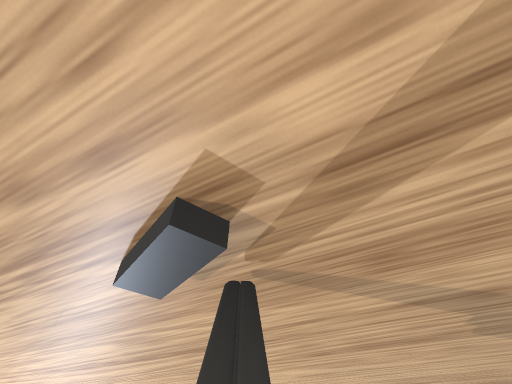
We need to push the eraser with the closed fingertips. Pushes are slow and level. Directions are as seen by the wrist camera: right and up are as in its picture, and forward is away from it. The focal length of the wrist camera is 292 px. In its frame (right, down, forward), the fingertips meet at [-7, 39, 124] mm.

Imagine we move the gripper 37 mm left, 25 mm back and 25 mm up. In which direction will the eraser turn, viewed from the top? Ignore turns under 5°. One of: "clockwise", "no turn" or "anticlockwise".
anticlockwise

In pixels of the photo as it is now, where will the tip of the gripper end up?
[126, 234]

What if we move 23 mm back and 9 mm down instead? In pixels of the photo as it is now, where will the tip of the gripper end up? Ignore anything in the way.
[236, 331]

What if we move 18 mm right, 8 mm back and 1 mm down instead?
[284, 293]

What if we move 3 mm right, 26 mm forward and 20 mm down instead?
[248, 306]
